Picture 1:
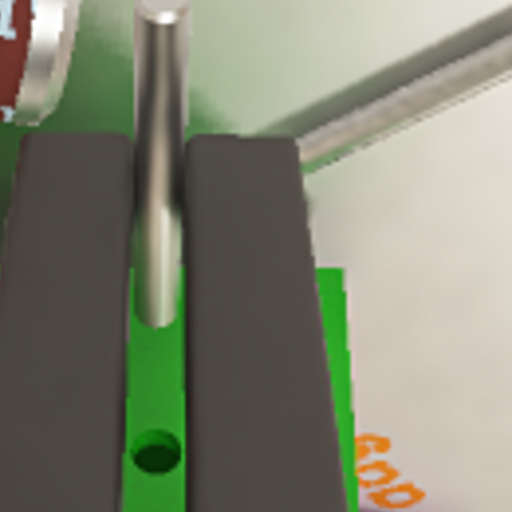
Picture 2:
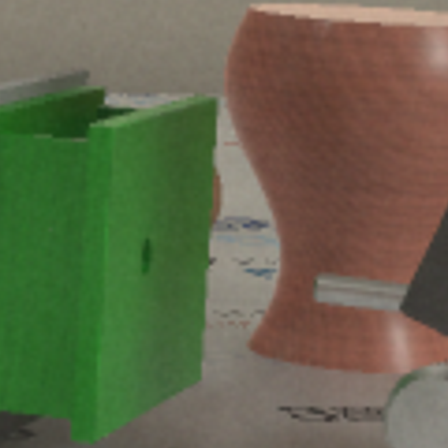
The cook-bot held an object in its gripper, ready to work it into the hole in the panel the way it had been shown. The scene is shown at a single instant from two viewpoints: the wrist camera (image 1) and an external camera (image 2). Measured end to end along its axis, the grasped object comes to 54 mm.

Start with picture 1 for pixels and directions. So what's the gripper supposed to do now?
Shift the object 0.2 cm toward the camera. Then push it straight in.
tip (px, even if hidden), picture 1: x=155, y=311
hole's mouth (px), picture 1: x=156, y=451
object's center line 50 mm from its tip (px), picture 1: x=162, y=26
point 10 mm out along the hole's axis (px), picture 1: x=156, y=417
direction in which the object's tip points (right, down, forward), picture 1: [-0.02, 0.61, 0.79]
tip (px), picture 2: x=316, y=287
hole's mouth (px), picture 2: x=146, y=256
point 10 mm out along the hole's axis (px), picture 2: x=197, y=261
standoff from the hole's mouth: 3.3 cm
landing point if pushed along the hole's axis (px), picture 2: x=145, y=268
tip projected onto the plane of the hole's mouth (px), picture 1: x=155, y=436
